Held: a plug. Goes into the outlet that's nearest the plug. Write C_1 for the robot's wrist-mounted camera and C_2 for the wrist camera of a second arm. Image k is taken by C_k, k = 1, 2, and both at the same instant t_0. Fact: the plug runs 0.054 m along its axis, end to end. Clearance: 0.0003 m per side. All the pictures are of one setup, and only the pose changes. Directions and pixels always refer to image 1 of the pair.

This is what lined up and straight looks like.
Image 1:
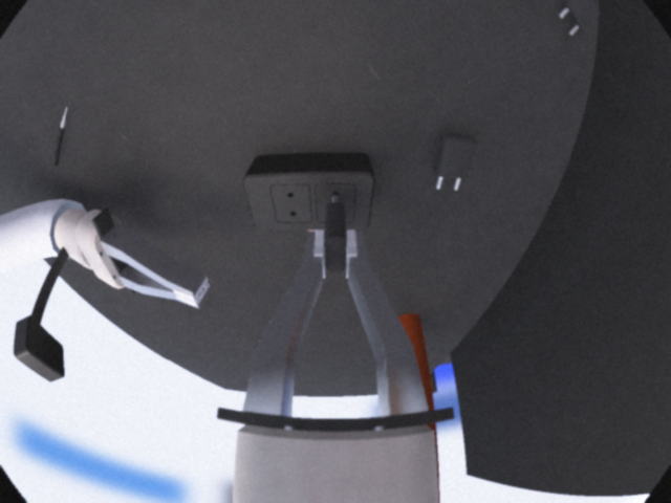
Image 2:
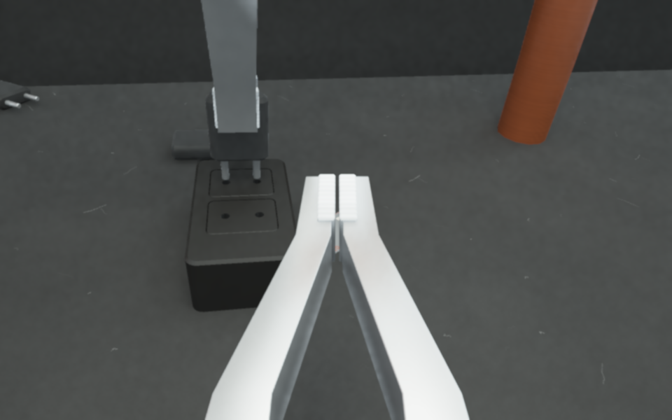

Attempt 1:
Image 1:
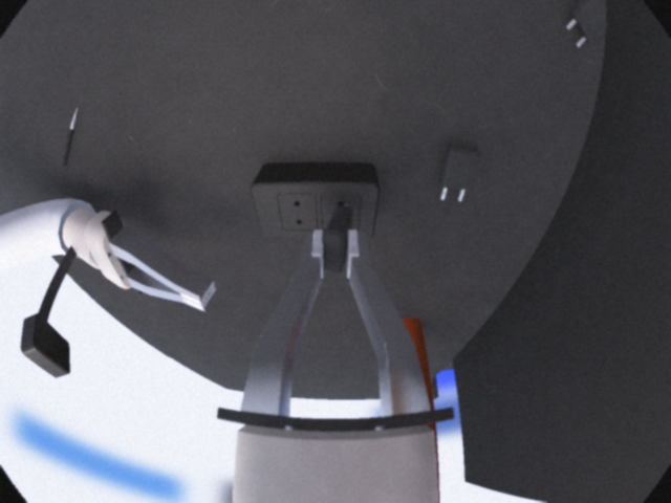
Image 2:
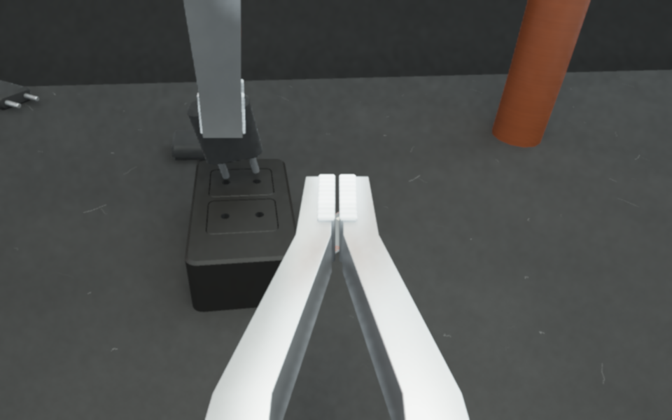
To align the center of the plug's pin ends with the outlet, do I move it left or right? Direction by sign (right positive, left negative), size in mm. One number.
-5.0
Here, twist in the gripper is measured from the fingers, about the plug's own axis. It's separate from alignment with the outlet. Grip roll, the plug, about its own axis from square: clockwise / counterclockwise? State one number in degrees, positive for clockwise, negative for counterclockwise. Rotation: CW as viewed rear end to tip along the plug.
1.4
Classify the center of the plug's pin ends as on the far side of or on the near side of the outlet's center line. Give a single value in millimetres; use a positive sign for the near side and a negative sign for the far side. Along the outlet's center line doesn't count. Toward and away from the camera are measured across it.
-0.1
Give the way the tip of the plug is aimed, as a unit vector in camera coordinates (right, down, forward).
[0.20, -0.57, 0.80]

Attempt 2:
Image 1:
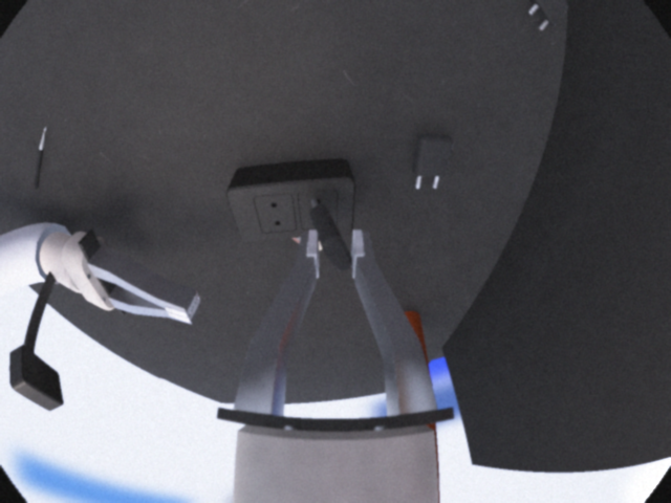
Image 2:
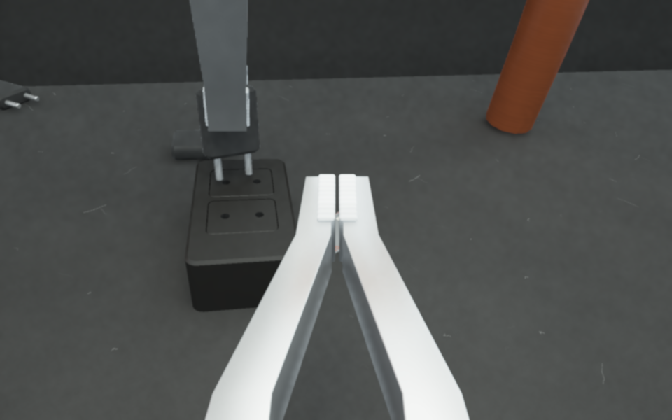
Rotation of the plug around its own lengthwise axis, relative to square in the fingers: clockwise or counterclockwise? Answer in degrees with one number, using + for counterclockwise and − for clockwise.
21.1
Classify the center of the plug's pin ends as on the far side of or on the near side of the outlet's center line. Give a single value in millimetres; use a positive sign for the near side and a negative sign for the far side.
4.1
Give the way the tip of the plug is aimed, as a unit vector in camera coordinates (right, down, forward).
[-0.30, -0.67, 0.68]
